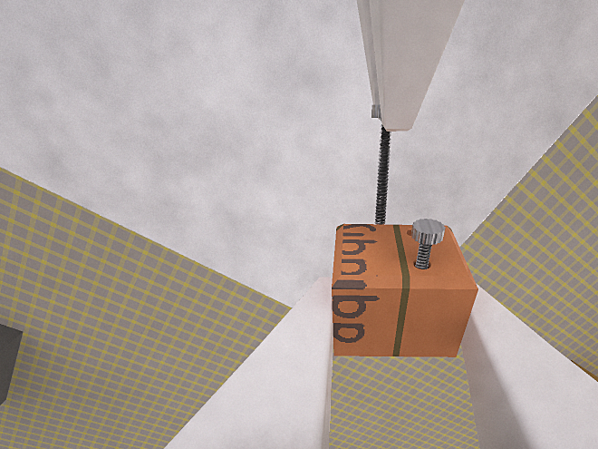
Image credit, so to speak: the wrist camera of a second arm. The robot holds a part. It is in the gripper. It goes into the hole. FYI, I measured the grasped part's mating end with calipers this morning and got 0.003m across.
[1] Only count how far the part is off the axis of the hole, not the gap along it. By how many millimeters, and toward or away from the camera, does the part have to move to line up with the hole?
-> 1.5 mm away from the camera.
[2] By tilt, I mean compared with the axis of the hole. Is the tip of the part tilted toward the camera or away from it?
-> toward
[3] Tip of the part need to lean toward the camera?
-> No
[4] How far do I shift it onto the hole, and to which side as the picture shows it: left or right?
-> 9.3 mm to the right
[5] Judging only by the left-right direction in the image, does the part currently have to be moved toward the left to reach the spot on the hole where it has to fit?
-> No
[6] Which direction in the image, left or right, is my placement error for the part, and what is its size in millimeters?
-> Left, 9.3 mm
